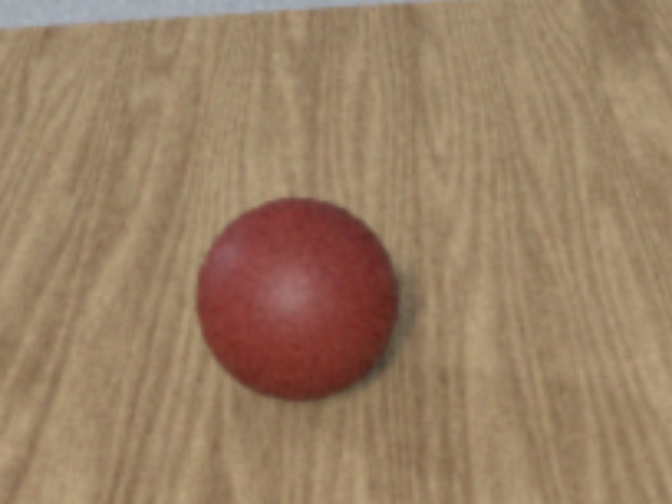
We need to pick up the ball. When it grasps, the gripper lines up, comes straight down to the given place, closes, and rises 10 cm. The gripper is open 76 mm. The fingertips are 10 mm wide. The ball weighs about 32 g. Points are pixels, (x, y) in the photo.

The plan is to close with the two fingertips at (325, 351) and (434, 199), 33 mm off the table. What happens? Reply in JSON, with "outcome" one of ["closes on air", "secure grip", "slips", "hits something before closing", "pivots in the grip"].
{"outcome": "slips"}
